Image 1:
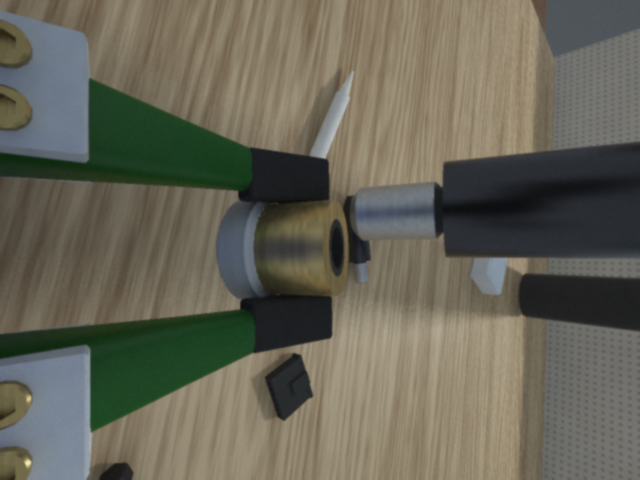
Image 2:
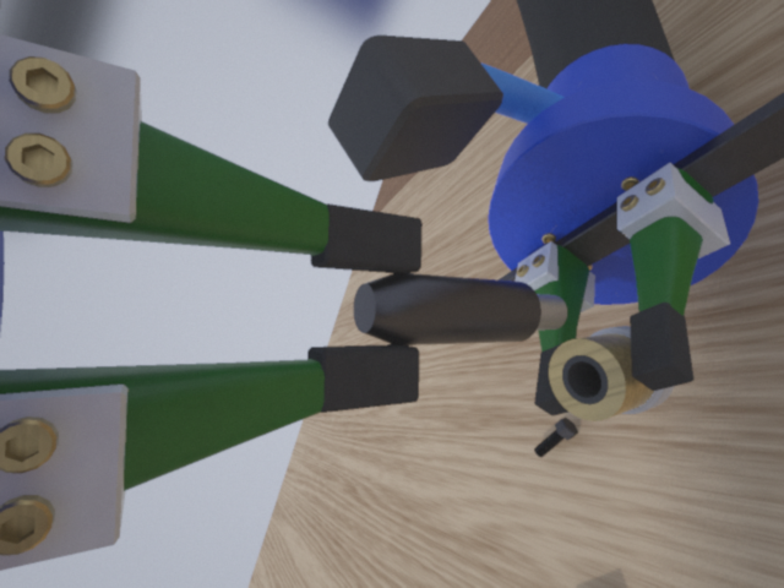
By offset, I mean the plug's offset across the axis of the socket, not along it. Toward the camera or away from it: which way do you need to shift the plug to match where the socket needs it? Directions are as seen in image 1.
Away
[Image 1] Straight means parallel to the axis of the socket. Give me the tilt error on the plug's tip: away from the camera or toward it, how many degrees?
Away from the camera, 5°
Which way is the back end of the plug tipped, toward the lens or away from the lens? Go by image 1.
Toward the lens
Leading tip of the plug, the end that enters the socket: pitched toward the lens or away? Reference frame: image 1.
Away
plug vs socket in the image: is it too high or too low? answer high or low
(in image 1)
high
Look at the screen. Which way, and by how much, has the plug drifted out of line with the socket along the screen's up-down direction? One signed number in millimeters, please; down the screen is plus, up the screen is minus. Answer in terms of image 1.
-6 mm
